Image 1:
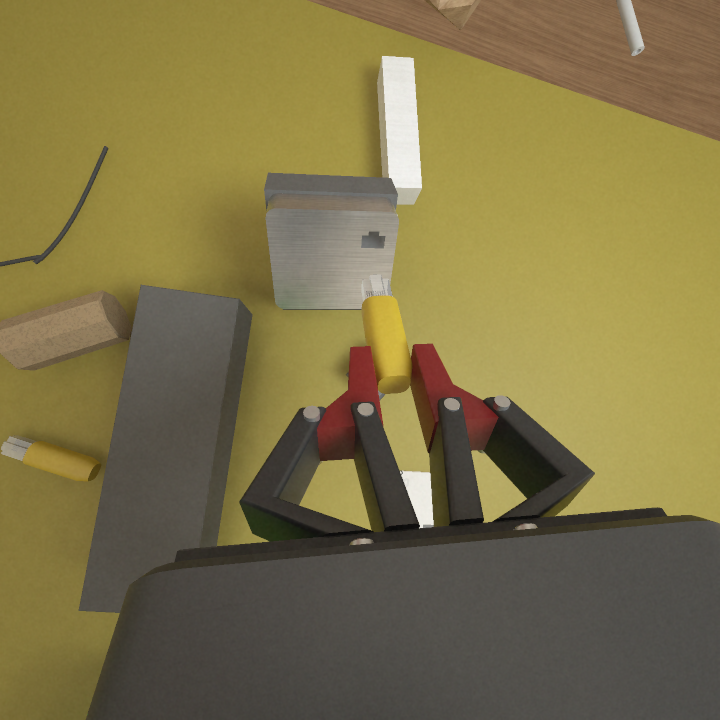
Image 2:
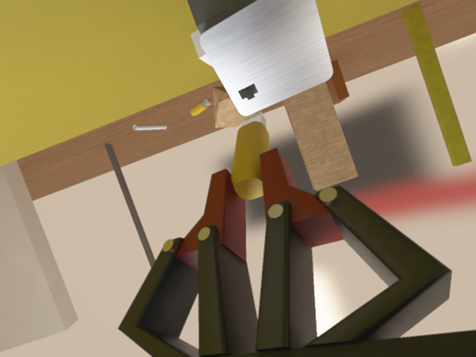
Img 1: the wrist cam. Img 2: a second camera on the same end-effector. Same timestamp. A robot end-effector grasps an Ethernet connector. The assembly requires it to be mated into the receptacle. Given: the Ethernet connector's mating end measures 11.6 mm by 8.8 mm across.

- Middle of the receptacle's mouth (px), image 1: (373,242)
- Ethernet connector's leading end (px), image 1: (374,284)
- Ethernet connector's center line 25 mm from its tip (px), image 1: (382,324)
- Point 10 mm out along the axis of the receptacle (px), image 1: (375,251)
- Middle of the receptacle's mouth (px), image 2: (248,91)
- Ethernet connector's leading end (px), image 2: (253,120)
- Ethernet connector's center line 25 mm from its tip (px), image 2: (252,145)
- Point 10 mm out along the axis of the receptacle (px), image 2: (248,99)
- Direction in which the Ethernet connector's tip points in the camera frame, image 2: [0.07, -0.66, 0.75]
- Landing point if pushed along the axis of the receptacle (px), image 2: (252,88)
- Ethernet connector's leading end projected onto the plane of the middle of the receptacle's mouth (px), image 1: (366,243)
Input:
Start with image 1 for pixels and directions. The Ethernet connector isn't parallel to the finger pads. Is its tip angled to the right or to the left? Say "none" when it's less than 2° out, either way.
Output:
none
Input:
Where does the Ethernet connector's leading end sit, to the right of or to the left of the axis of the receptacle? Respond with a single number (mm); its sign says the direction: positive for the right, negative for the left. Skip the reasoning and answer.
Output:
-3.6
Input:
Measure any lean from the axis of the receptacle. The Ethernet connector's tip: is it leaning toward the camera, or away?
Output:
toward
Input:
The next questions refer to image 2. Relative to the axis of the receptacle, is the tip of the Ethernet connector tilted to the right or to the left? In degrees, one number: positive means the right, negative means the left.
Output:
2.7
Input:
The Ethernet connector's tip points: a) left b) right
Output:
b
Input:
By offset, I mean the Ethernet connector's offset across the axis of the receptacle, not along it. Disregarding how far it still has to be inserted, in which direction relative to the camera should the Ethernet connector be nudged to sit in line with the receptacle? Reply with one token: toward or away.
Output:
away
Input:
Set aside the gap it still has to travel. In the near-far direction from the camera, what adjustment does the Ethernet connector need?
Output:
Move it farther from the camera.
